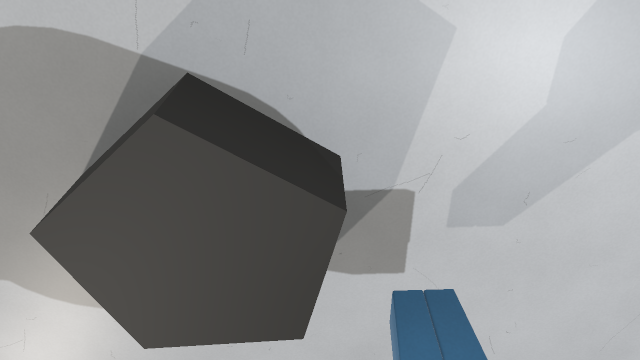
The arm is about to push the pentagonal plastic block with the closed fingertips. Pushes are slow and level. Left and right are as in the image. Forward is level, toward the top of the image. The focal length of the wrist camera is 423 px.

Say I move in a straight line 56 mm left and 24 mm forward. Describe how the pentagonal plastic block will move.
It slides along with almost no turn.

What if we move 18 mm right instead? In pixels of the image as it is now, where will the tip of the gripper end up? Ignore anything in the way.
[478, 306]
